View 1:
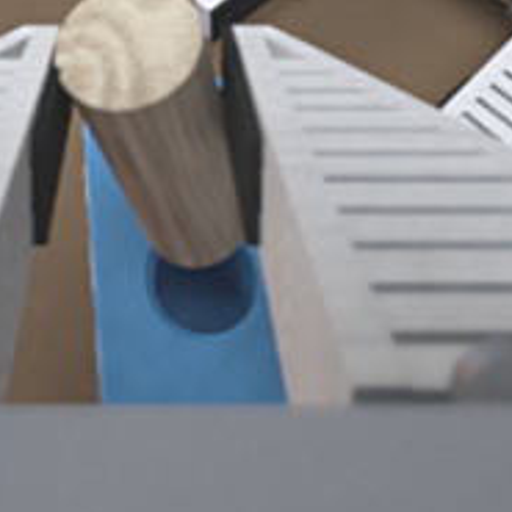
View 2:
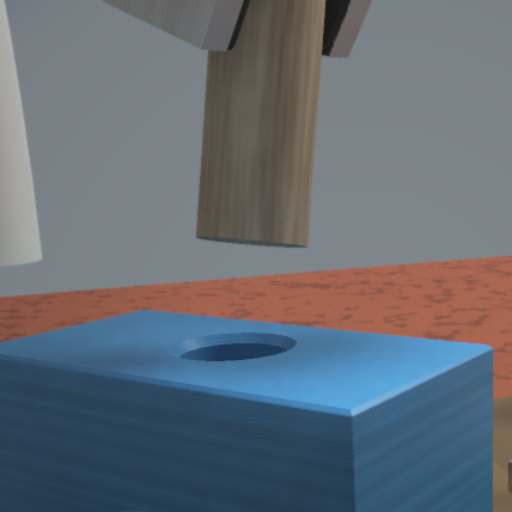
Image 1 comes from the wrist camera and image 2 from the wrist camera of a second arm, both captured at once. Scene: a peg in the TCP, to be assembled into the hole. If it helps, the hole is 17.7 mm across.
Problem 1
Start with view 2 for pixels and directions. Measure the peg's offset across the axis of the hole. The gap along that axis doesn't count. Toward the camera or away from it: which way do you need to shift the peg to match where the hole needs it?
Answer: Away
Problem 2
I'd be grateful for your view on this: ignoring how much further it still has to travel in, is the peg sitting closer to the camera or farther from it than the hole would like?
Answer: closer
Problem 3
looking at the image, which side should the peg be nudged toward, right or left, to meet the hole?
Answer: left
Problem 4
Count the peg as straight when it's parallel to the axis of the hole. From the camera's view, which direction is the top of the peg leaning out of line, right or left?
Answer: Right
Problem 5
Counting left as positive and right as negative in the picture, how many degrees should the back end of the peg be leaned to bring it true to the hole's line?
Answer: 7°
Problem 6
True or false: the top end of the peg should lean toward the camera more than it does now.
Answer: True
